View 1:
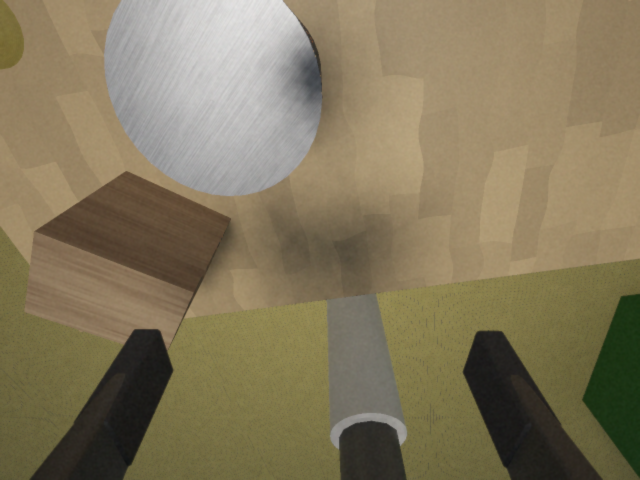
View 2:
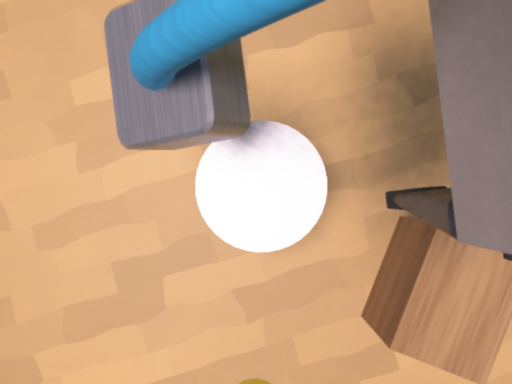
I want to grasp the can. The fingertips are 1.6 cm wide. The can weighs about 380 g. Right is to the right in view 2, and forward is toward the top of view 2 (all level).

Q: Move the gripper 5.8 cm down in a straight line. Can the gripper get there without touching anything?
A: Yes
